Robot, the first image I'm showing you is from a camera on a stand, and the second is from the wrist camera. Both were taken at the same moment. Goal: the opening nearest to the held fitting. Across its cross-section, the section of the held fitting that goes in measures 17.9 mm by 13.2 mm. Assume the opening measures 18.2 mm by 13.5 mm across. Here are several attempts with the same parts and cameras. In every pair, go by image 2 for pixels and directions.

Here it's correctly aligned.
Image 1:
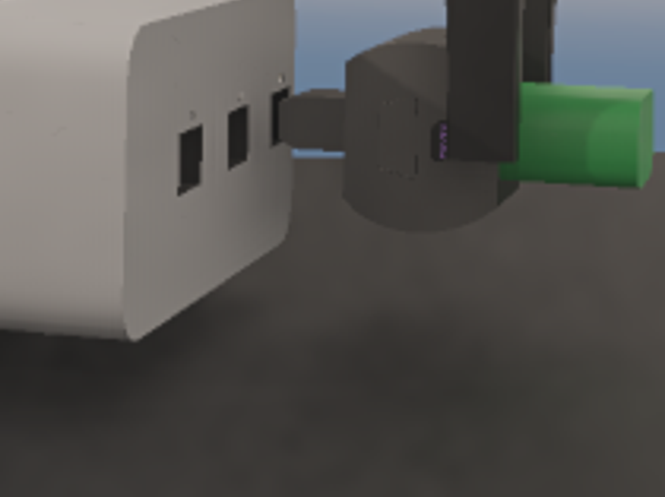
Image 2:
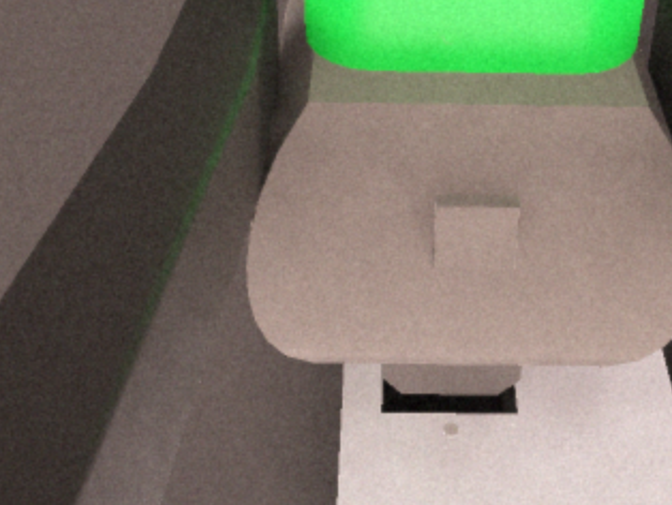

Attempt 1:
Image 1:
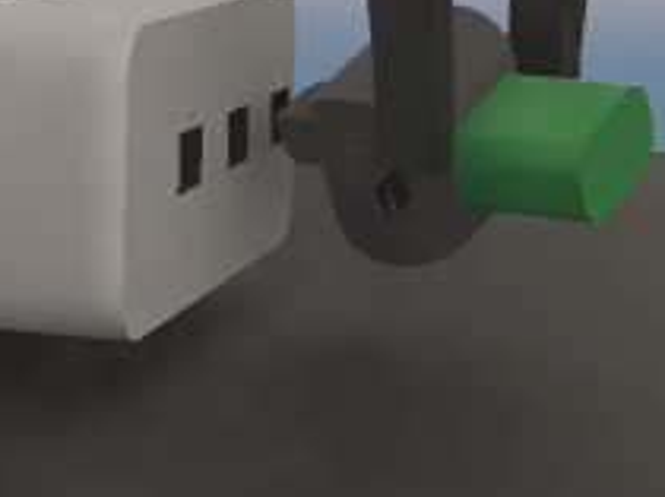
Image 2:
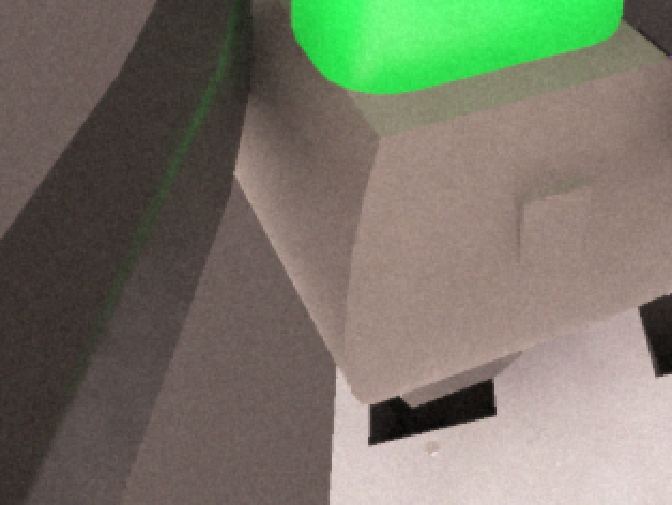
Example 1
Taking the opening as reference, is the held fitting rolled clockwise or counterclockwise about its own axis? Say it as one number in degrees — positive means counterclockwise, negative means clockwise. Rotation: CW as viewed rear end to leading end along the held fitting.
25
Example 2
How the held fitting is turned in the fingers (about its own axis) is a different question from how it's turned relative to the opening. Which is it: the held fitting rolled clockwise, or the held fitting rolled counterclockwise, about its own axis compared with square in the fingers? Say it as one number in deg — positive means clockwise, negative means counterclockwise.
-25
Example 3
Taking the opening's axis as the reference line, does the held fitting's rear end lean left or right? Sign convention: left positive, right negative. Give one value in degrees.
-19
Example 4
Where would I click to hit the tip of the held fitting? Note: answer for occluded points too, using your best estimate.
(439, 366)
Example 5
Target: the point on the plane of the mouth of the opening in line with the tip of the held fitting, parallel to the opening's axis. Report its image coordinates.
(448, 385)

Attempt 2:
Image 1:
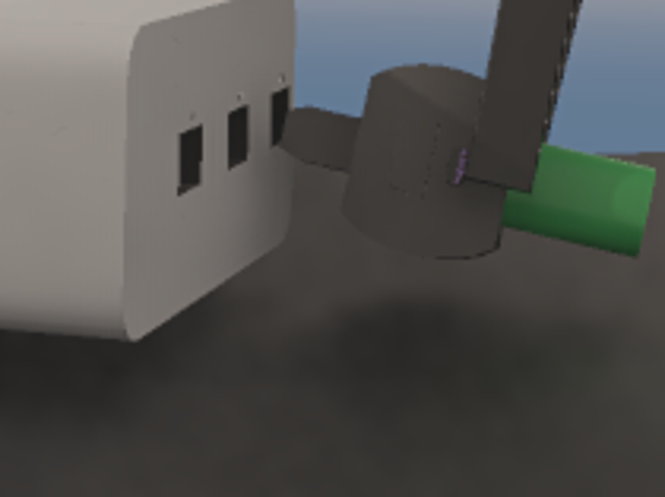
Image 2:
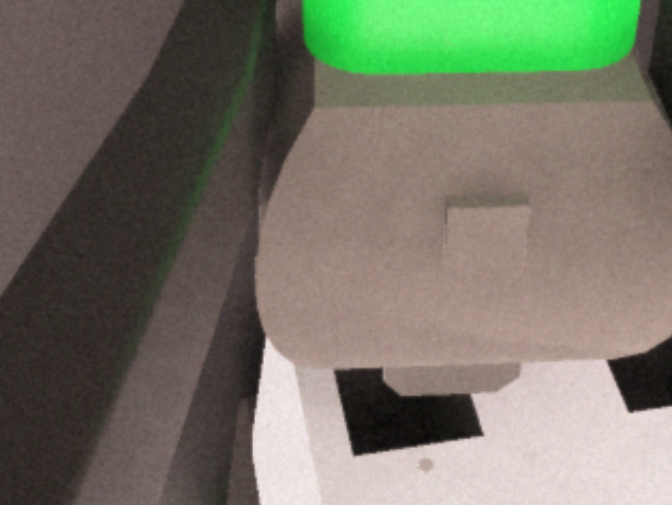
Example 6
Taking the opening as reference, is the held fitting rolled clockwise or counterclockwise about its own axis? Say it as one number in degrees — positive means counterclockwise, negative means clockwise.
-11
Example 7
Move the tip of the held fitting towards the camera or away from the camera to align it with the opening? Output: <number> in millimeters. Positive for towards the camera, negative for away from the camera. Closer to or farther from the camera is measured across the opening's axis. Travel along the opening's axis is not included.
5
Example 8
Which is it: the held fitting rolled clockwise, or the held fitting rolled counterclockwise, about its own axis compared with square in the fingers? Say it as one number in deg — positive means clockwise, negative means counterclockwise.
-3
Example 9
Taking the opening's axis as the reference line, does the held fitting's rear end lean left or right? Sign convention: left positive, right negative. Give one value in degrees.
10
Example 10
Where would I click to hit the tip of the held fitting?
(445, 366)
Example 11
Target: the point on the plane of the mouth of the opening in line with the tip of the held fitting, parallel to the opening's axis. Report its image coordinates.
(441, 379)

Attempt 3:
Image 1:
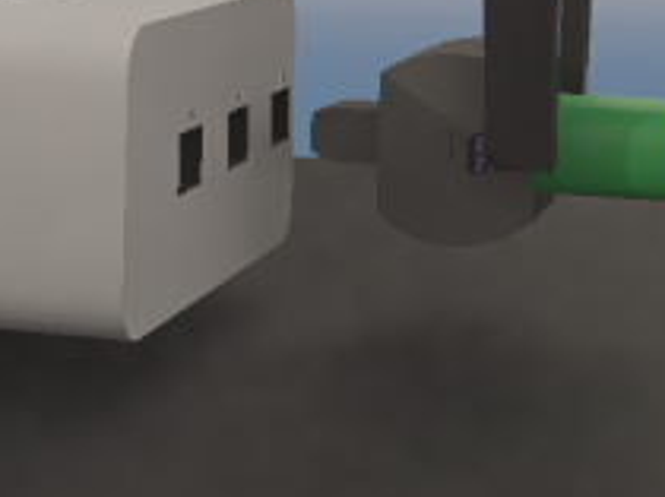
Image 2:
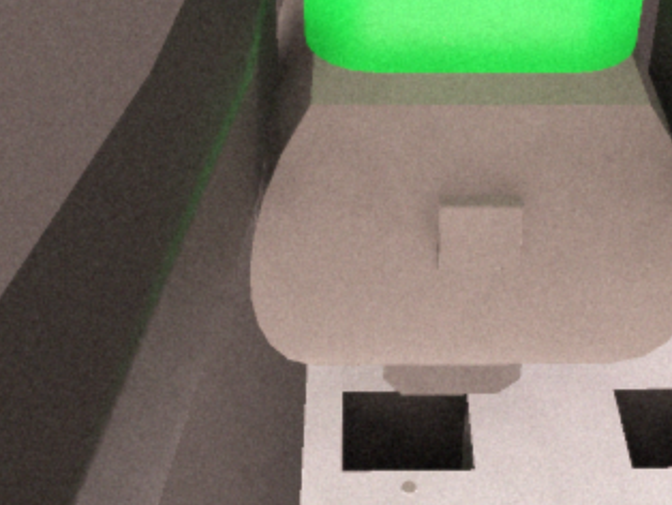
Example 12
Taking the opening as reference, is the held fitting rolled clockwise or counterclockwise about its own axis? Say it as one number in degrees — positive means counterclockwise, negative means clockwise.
0
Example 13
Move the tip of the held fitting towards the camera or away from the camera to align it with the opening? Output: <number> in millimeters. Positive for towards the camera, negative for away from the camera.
2
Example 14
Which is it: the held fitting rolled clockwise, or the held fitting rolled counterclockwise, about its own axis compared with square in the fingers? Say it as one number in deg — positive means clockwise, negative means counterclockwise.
-1
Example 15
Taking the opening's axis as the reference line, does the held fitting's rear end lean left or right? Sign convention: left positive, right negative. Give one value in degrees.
0
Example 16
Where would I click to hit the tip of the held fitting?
(447, 366)
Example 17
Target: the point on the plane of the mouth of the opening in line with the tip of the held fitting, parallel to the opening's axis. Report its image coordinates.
(443, 419)

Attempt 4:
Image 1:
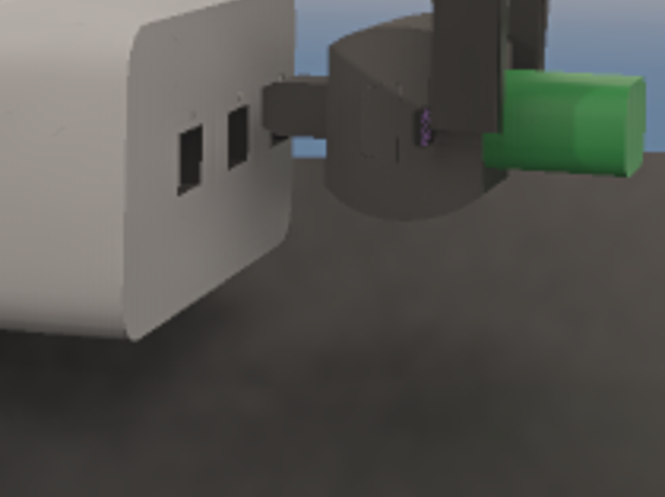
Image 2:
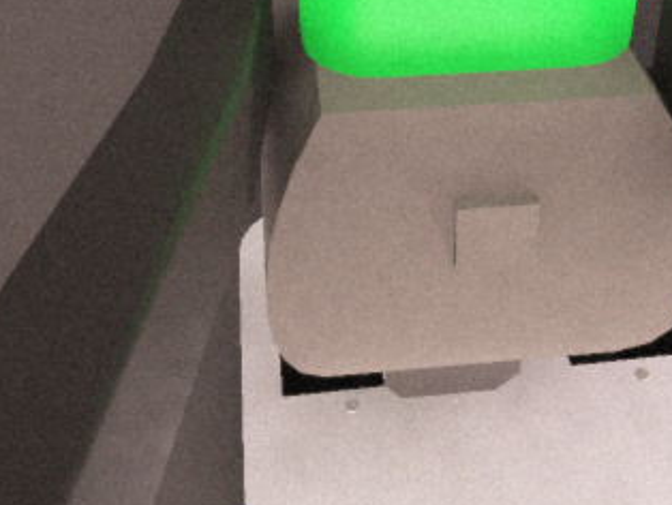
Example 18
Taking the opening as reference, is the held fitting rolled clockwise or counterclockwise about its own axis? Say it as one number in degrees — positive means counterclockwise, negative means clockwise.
0
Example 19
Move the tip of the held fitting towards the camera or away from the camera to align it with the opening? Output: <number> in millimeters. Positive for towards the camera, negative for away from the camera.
-3
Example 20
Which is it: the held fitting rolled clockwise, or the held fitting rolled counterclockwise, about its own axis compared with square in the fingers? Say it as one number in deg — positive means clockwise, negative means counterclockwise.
-7
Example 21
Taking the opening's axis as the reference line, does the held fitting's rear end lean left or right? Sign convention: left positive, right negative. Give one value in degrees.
-1
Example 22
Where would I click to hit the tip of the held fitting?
(442, 366)
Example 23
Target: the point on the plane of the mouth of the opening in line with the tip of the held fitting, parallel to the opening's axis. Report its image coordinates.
(442, 368)
